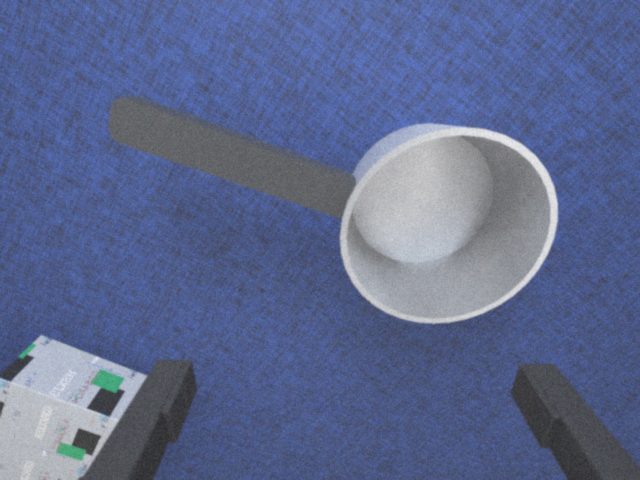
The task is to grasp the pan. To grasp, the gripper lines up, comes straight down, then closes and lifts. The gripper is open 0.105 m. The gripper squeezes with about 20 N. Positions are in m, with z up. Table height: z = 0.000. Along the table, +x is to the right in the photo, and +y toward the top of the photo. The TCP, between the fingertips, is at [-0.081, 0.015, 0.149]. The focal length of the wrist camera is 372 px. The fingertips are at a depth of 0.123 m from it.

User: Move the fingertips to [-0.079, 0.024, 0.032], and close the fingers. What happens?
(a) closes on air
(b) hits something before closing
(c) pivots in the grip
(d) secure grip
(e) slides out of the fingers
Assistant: d

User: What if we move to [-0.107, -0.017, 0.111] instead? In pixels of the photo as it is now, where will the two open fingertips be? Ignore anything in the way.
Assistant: [173, 364] and [401, 366]

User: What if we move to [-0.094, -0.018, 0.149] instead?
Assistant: [172, 440] and [457, 444]

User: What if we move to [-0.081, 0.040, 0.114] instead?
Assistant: [213, 258] and [487, 260]

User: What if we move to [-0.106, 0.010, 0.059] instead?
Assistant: [201, 257] and [391, 259]

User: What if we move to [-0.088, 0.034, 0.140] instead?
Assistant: [171, 310] and [491, 313]

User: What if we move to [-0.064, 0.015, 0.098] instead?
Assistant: [267, 291] and [501, 293]

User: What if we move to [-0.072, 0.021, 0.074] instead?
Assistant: [257, 253] and [466, 255]
